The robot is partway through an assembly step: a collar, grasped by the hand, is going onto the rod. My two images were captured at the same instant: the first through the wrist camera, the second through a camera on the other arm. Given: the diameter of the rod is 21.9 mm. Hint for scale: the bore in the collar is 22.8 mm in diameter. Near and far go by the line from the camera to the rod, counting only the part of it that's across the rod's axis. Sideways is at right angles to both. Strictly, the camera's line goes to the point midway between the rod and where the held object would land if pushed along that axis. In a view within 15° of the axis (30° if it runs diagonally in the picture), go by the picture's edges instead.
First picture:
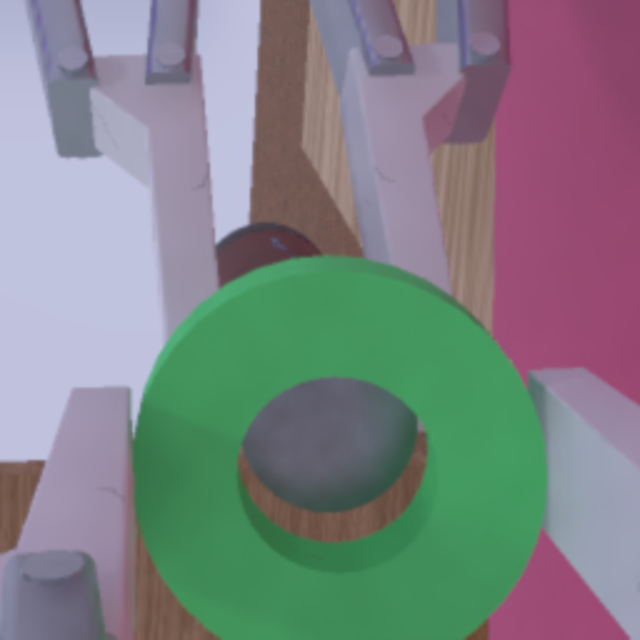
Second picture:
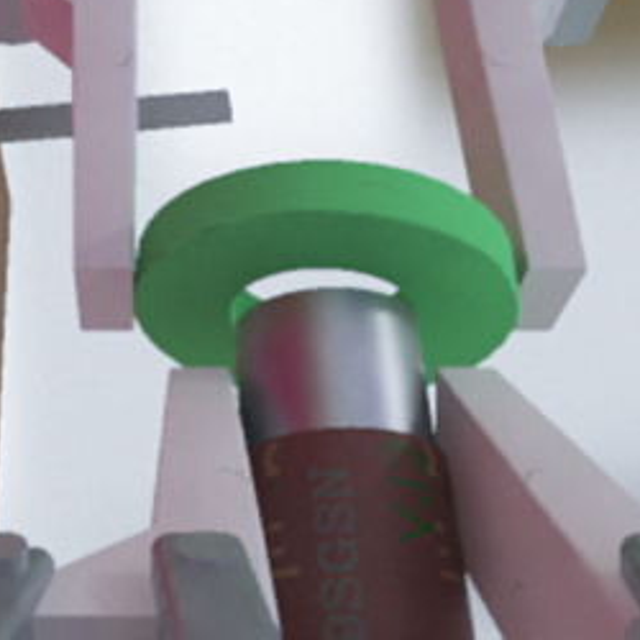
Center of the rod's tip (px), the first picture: (328, 422)
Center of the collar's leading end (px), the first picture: (331, 449)
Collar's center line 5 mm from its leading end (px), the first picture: (335, 467)
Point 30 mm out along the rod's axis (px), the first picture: (379, 530)
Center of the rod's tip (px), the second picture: (325, 327)
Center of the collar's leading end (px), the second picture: (322, 317)
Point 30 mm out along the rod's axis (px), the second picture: (304, 120)
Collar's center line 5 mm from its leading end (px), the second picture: (321, 281)
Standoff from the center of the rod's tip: 2.4 mm
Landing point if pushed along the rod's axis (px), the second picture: (324, 336)
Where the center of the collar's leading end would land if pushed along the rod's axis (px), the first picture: (327, 441)
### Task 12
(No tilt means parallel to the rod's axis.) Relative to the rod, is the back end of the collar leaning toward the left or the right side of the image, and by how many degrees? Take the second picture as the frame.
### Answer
Toward the right side, 3 degrees
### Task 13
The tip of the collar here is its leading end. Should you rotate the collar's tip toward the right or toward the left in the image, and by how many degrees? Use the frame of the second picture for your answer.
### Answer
Toward the right, 3°
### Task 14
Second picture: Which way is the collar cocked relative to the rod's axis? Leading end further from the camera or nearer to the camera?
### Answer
Nearer
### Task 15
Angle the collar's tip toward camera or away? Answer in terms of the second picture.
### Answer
away
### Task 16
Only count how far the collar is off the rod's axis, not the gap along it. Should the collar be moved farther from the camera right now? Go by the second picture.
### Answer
No
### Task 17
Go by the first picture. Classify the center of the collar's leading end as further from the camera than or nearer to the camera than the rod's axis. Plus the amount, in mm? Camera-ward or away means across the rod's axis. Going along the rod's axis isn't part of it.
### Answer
2.1 mm further
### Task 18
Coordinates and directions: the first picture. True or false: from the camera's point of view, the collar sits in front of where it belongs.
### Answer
False
